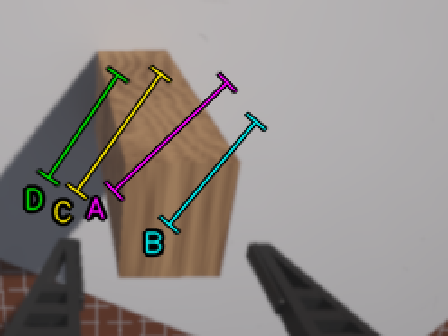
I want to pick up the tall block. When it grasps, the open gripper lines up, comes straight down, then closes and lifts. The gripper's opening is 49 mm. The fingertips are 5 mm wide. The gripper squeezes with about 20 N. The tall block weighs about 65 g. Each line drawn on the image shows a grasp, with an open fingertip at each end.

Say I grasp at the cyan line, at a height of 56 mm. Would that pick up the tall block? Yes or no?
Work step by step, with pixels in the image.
Open fingertips: (169, 224) and (255, 121)
Way in: clear.
The fingers overlap it by 39 mm from their tips.
They meet a corner or a slope.
That's too steep for friction to hold.
Answer: No
